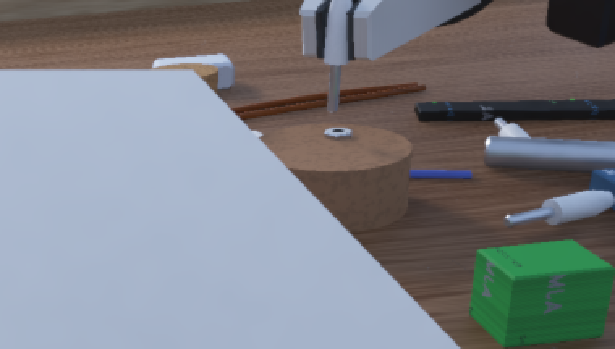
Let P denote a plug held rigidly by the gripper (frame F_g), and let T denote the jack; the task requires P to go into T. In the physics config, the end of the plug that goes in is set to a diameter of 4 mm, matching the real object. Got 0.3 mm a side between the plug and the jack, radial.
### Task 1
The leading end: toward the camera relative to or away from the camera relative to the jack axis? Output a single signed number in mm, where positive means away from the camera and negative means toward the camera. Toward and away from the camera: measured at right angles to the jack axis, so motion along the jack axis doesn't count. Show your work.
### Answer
Leading end at (332, 111), jack at (338, 131)
Gap along the axis ≈ 7.9 mm
Pushed straight in, it lands at (331, 132)
Its miss has a component of 1.5 px toward the camera
Scale that way ≈ 0.79 px/mm
Offset = 1.5 / 0.79 = 1.9 mm
So: -1.9
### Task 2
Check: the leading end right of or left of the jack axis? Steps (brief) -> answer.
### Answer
Leading end at (332, 111), jack at (338, 131)
Gap along the axis ≈ 7.9 mm
Pushed straight in, it lands at (331, 132)
Its miss has a component of 6.9 px left
Scale that way ≈ 2.82 px/mm
Offset = 6.9 / 2.82 = 2.4 mm
So: left
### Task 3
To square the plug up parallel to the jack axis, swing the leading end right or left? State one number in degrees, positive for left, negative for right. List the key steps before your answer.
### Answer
Leading end at (332, 111)
30 mm back along its center line: (339, 27)
If it were straight, that would be at (335, 27)
The difference has a component of 3.5 px right
At about 2.98 px/mm, that's 3.5 / 2.98 = 1.2 mm
Its upper end leans asin(1.2 / 30) = 2° that way, so its leading end points left
So: -2
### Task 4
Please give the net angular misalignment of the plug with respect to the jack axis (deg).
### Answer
2°
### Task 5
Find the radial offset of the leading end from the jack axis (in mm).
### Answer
3.1 mm
